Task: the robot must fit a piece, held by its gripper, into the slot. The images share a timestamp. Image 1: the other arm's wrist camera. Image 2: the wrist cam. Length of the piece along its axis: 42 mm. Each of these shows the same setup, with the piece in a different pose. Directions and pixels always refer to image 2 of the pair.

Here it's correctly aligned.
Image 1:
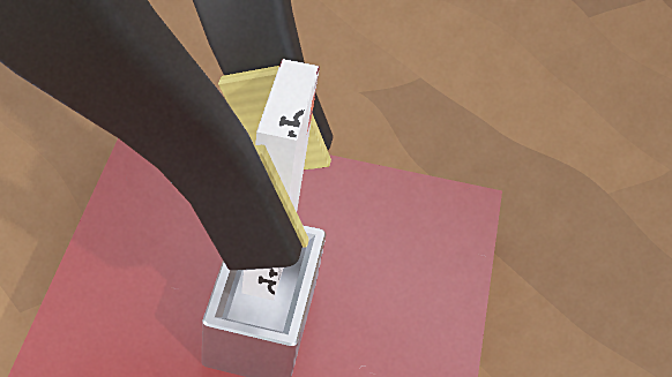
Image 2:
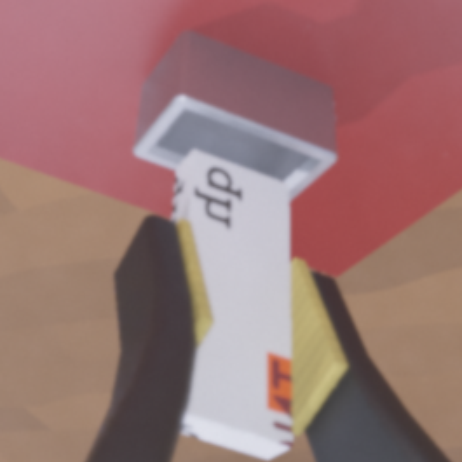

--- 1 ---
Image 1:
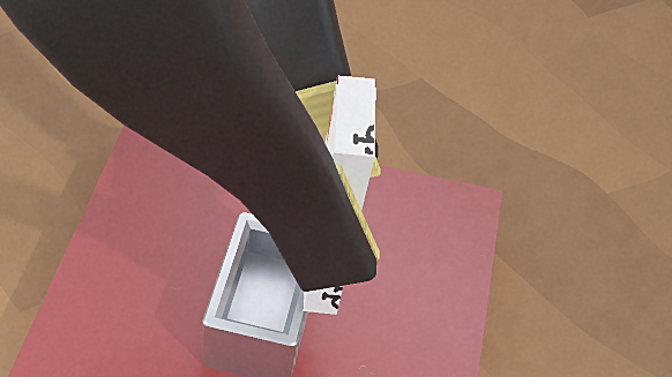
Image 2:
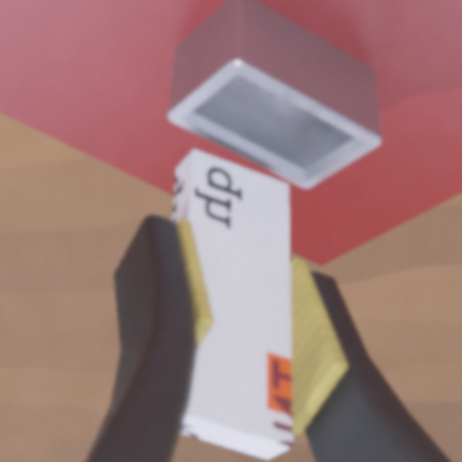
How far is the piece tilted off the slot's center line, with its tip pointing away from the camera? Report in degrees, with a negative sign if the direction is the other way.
0

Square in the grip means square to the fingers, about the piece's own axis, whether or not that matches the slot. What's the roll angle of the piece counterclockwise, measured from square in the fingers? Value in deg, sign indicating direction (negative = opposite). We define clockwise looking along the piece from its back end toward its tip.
0

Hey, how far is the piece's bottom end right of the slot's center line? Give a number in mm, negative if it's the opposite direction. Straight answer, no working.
-6

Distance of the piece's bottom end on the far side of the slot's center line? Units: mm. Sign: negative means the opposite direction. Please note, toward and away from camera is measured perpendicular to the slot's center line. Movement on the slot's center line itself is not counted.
+9

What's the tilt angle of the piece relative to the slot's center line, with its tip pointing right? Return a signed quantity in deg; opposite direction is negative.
0
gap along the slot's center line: 3 mm

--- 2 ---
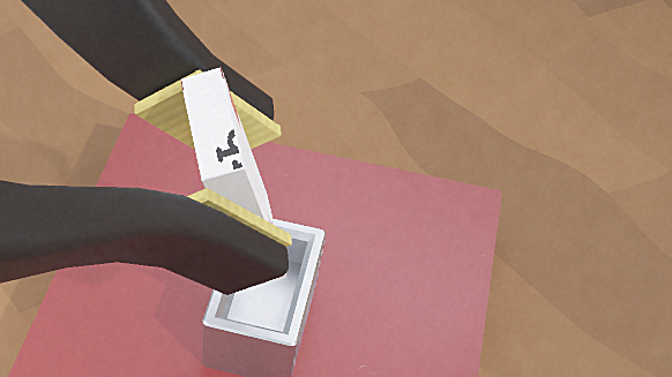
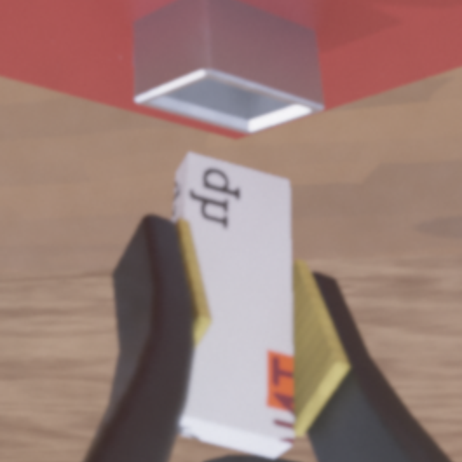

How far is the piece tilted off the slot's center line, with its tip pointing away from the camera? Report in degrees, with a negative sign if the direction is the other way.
+20

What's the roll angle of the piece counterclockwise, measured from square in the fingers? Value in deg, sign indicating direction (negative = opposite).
+7

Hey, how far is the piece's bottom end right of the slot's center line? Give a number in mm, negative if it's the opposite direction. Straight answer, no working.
-1

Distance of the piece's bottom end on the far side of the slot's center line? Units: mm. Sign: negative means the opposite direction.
-3

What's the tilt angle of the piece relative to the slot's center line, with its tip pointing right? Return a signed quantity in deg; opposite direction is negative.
+5
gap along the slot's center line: 13 mm

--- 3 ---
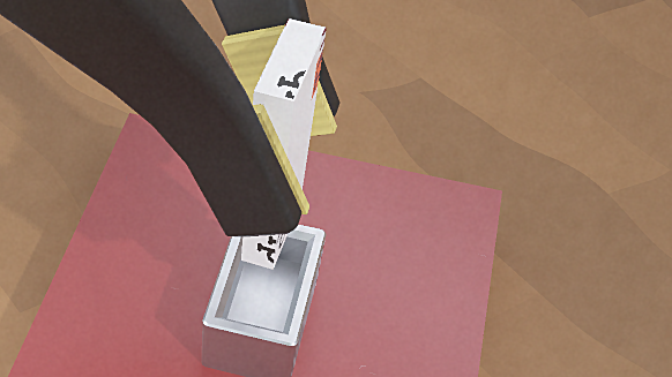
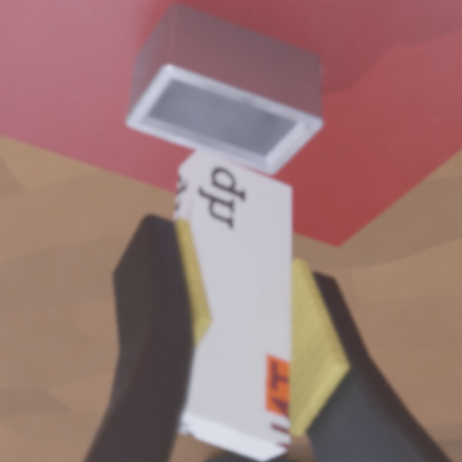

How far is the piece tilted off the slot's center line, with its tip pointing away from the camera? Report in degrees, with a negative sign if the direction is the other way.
+1

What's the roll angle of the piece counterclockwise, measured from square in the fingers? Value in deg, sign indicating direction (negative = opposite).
-2

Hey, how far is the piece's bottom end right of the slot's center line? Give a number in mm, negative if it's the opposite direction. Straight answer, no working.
+3

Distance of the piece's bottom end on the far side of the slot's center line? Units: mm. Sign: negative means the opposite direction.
+1

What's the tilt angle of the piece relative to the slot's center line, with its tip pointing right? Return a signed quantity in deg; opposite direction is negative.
+1
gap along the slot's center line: 10 mm
